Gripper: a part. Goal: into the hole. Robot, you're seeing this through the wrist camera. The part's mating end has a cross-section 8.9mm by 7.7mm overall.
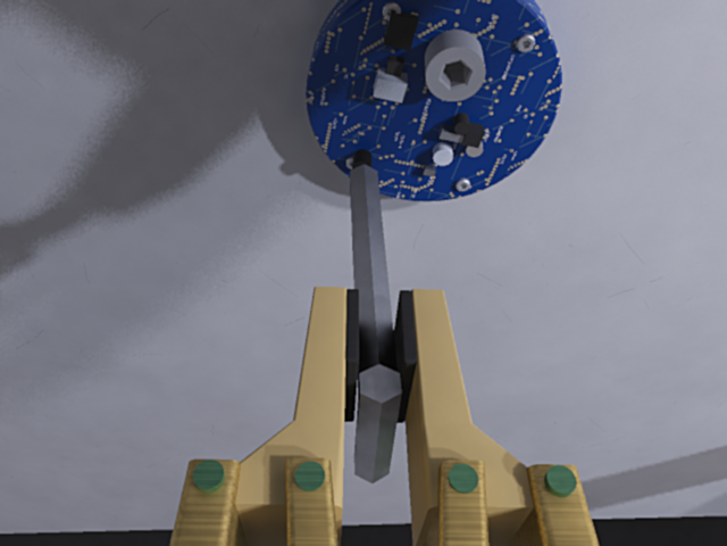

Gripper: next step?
Tilt the part's back end 5.1 degrees left and 4.2 degrees farther from the camera, pivoting on its tip. Roll it 9.6 degrees clockwise, as seen from its back end. Move the part 29 mm right and 5 mm closer to the camera. Then slide it straight in.
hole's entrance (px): (455, 75)
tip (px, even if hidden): (363, 176)
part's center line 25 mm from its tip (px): (367, 231)
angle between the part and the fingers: 4.6 degrees
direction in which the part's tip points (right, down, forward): [-0.04, -0.69, 0.73]
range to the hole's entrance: 20.5 cm
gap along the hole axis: 45 mm
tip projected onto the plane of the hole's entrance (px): (369, 92)
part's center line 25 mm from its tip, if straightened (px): (359, 237)
